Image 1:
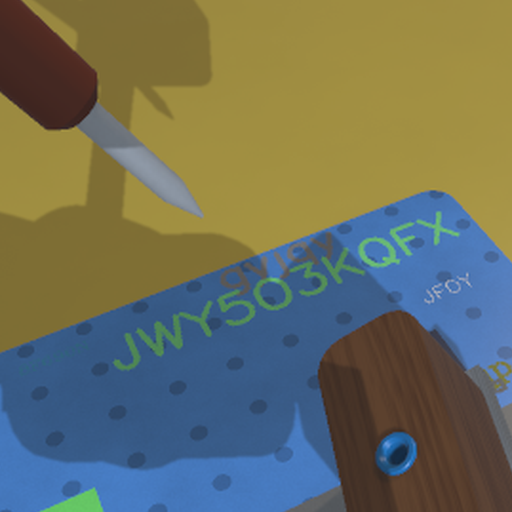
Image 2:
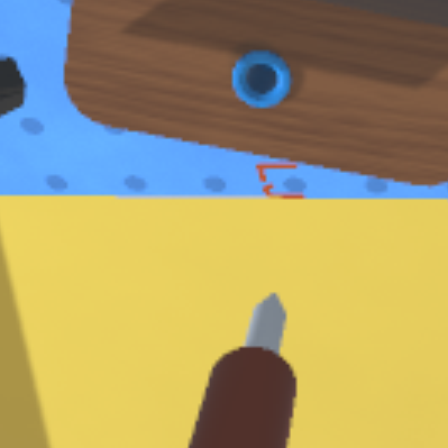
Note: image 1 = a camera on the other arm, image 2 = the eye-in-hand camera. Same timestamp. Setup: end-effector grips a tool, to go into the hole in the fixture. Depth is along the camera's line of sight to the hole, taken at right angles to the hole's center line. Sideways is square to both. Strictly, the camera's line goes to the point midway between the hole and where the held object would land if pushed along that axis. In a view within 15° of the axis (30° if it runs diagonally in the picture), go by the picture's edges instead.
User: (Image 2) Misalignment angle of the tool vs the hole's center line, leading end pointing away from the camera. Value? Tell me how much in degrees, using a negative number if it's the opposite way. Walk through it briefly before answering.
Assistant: Leading end at (274, 294)
30 mm back along its center line: (253, 384)
If it were straight, that would be at (252, 385)
The difference has a component of 0.8 px towards the camera
At about 6.34 px/mm, that's 0.8 / 6.34 = 0.1 mm
Its back end leans asin(0.1 / 30) = 0° that way
So: 0
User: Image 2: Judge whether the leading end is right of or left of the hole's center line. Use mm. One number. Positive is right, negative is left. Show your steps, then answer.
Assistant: Leading end at (274, 294), hole at (261, 80)
Gap along the axis ≈ 85.0 mm
Pushed straight in, it lands at (313, 129)
Its miss has a component of 65.0 px right
Scale that way ≈ 4.67 px/mm
Offset = 65.0 / 4.67 = 13.9 mm
So: 13.9
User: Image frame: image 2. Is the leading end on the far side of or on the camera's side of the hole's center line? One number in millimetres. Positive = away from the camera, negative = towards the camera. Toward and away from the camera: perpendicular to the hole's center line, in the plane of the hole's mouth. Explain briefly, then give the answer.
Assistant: Image 2: leading end at (274, 294), hole at (261, 80)
Image 1: leading end at (202, 216), hole at (394, 452)
Let g be the gap along the axis, d the offset away from image 2's camera, and s the offset to the right in image 2
s ≈ 13.9 mm
In image 2 it looks 31.1 mm out along the axis: 0.3 g + 0.95 d - 0.07 s = 31.1
In image 1 it looks 56.2 mm out along the axis: 0.6 g - 0.5 d + 0.62 s = 56.2
Solving: g = 85.1 mm, d = 6.9 mm
So: 6.9
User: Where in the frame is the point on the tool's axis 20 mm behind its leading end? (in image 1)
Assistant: (120, 144)
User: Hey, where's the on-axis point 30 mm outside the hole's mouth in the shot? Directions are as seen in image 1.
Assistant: (334, 408)
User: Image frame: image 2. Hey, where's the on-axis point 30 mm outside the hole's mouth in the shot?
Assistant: (244, 122)
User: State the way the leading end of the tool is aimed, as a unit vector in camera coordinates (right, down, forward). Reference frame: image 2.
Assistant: [-0.03, -0.35, 0.94]
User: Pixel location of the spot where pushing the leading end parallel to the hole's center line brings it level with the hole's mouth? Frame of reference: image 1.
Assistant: (410, 400)
